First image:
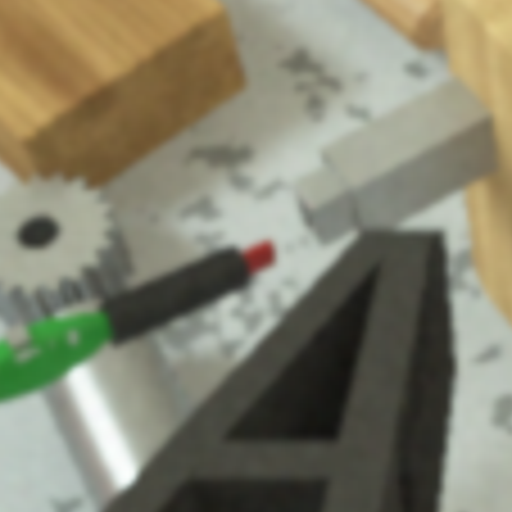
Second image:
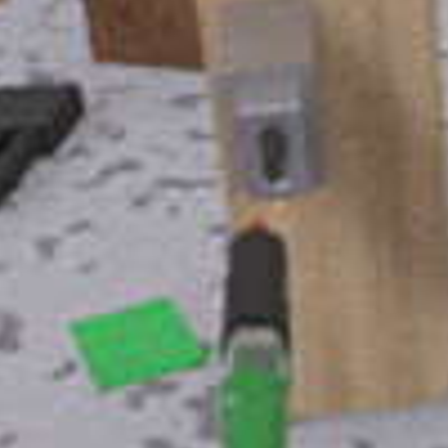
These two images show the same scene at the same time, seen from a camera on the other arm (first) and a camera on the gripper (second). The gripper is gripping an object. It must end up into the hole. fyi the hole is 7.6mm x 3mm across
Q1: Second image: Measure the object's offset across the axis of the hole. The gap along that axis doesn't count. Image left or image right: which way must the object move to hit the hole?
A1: Image right

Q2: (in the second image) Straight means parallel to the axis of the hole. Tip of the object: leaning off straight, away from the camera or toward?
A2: Away

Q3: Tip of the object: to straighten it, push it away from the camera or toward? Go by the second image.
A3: Toward

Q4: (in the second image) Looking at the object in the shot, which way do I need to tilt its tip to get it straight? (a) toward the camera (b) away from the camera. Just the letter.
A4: a

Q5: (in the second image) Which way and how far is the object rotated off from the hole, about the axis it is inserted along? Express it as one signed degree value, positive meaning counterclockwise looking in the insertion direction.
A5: -6.8°

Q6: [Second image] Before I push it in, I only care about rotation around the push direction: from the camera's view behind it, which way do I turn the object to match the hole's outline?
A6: Counterclockwise

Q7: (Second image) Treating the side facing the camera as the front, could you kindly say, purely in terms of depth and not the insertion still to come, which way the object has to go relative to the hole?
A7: Toward the front

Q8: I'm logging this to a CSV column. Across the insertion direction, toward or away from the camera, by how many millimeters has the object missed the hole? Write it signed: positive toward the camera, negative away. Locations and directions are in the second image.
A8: -8
